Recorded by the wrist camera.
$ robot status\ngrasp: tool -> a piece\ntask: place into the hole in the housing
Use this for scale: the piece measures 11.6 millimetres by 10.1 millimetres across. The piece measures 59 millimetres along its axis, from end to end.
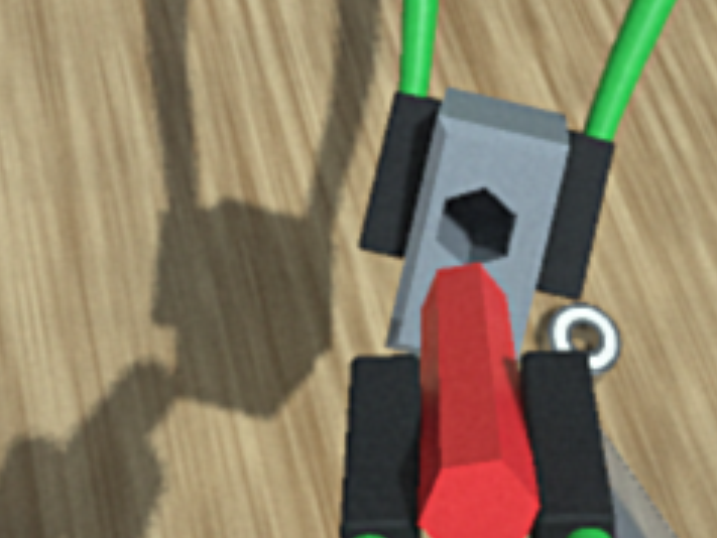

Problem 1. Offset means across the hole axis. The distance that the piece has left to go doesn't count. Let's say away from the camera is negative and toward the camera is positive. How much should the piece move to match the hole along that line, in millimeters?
+2 mm

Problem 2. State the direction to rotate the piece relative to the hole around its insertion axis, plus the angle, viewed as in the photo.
counterclockwise, 9°

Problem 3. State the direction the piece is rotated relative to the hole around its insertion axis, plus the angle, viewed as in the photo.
clockwise, 9°

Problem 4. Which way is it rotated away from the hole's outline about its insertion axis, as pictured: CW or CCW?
CW

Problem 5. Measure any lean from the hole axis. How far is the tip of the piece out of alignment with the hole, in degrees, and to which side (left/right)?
4 degrees, left

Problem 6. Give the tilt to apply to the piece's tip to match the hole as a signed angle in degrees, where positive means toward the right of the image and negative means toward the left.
+4°
